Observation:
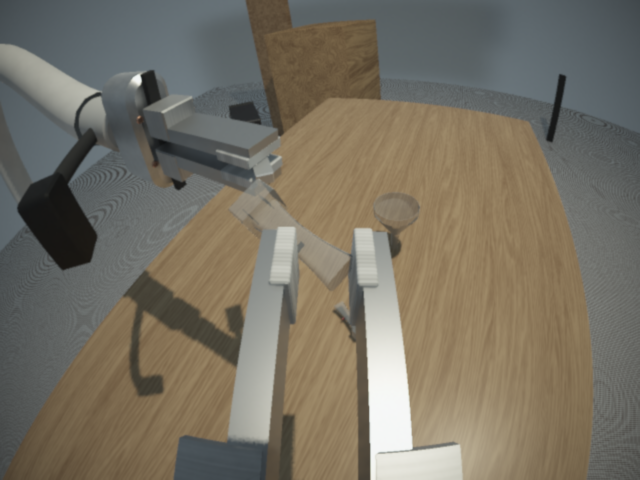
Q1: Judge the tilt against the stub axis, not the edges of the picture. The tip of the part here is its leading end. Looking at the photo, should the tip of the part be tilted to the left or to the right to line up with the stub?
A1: To the right.
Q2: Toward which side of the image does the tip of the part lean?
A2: Left
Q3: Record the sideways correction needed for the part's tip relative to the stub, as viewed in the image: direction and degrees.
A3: Right, 25.2°
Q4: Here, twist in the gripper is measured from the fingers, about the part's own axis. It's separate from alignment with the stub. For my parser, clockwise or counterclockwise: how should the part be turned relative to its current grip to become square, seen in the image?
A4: clockwise
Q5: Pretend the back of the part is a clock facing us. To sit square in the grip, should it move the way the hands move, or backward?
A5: It should move the way the hands move, 23.6°.
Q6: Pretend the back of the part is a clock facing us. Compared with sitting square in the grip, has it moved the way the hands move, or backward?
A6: It has moved backward, 23.6°.
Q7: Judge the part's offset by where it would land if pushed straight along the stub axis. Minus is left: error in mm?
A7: -8.9 mm
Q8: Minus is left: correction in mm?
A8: 8.9 mm
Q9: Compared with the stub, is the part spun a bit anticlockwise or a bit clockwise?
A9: anticlockwise
